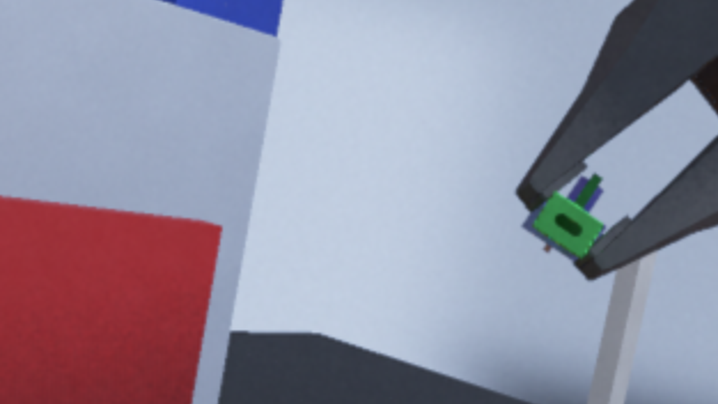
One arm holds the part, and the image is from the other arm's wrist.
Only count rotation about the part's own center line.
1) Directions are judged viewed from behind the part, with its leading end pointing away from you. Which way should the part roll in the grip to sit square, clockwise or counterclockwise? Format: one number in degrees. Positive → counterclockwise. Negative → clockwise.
16
